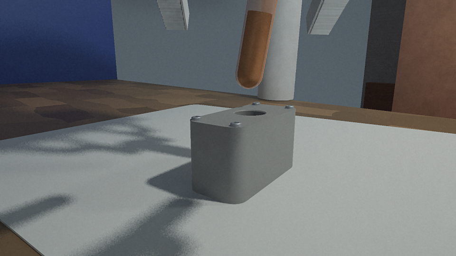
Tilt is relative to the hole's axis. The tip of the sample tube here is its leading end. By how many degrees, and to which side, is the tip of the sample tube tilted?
9° to the left
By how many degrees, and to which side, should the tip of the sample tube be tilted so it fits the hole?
9° to the right
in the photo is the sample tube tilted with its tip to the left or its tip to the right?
left
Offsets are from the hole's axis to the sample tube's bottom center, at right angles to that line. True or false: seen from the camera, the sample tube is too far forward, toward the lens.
False
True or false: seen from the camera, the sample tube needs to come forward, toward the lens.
True
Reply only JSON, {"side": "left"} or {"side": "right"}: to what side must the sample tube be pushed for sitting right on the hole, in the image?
{"side": "right"}
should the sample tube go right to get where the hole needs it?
yes
